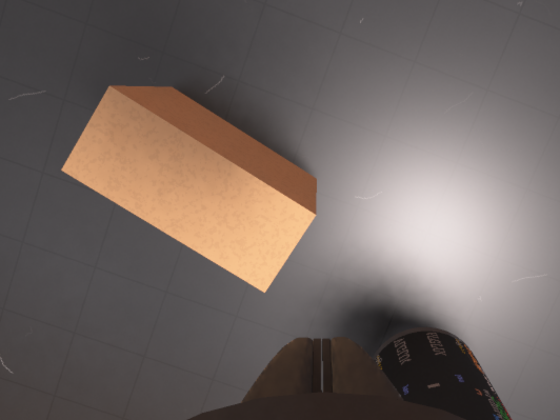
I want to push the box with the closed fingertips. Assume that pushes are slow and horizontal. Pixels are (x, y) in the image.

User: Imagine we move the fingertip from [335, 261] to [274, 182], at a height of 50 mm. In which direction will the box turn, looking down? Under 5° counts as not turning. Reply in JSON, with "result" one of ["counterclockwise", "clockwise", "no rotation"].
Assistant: {"result": "counterclockwise"}
